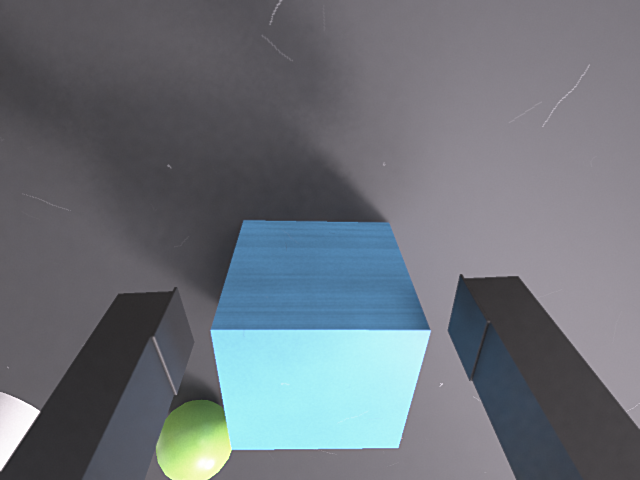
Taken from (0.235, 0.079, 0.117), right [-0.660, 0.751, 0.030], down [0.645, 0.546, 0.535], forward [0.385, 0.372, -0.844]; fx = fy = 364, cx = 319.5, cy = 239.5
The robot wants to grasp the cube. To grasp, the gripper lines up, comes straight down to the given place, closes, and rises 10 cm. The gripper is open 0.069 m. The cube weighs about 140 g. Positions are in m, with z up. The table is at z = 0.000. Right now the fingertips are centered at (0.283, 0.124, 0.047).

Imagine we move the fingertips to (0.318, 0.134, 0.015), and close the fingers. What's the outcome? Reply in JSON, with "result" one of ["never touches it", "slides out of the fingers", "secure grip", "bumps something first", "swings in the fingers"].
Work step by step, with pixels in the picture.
Open fingertips: (186, 320) and (368, 312)
Their height above the table: 0.015 m
Way in: a finger hits the cube at (391, 382).
Answer: {"result": "bumps something first"}

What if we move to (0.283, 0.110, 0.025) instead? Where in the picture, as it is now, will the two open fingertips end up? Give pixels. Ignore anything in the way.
(166, 241) and (399, 231)
